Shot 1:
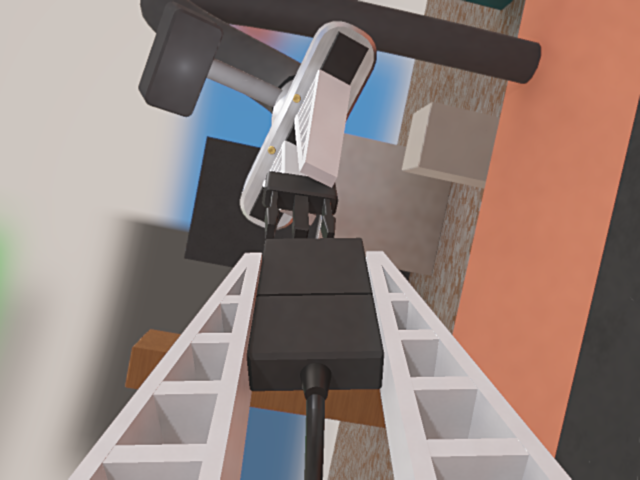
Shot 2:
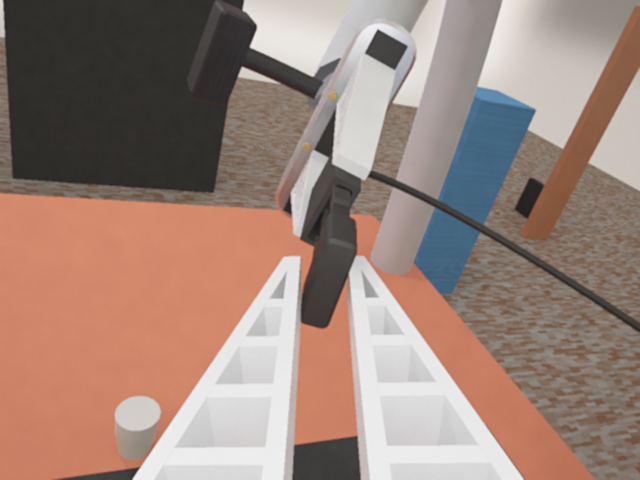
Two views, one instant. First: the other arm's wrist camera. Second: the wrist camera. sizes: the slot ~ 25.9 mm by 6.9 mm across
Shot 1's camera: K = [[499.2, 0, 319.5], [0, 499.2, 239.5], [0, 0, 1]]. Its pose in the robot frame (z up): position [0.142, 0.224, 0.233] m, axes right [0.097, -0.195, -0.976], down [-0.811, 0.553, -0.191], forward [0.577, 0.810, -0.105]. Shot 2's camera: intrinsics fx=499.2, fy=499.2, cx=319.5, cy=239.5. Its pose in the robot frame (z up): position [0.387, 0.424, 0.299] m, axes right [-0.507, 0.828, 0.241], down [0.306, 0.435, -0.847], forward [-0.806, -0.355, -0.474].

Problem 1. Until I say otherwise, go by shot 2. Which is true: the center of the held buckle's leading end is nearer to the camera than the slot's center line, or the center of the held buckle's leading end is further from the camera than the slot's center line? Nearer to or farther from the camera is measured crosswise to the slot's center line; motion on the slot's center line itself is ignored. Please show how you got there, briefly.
Shot 2: tip at (331, 216), slot at (329, 215)
Shot 1: tip at (300, 236), slot at (314, 254)
Let g be the gap along the axis, d the offset away from shot 2's camera, and s the offset to the right in shot 2
s ≈ 0.9 mm
In shot 2 it looks 0.3 mm out along the axis: 0.42 g + 0.91 d - 0.01 s = 0.3
In shot 1 it looks 5.9 mm out along the axis: 0.5 g - 0.31 d - 0.81 s = 5.9
Solving: g = 10.5 mm, d = -4.5 mm
Final answer: nearer
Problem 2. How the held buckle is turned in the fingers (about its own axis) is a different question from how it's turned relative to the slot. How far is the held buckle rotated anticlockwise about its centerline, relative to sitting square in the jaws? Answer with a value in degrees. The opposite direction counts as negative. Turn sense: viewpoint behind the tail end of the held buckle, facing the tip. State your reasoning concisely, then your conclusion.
Across its tip, its midline runs from (323, 214) to (340, 219)
Square in the fingers, that would run from (323, 216) to (340, 216)
So it's rolled about 18° clockwise
Final answer: -18
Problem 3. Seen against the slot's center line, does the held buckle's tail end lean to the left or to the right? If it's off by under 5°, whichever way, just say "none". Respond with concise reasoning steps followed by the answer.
Tip at (331, 216)
30 mm back along its center line: (328, 256)
If it were straight, that would be at (326, 257)
The difference has a component of 2.1 px to the right
At about 3.26 px/mm, that's 2.1 / 3.26 = 0.6 mm
Its tail end leans asin(0.6 / 30) = 1° that way, so its tip points to the left
Final answer: none
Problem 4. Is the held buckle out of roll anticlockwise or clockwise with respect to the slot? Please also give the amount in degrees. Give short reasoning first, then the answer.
Across its tip, its midline runs from (323, 214) to (340, 219)
Matched to the slot, that would run from (324, 212) to (339, 220)
So it's rolled about 10° anticlockwise
Final answer: anticlockwise, 10°
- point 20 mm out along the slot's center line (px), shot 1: (313, 225)
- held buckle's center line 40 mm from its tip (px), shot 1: (300, 191)
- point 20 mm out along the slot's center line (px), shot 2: (326, 239)
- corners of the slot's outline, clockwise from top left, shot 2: (337, 183), (353, 191), (322, 245), (306, 237)
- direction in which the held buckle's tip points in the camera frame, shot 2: [0.05, -0.45, 0.89]
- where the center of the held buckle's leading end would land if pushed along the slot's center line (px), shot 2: (333, 204)
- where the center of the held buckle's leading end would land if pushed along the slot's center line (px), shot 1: (299, 252)
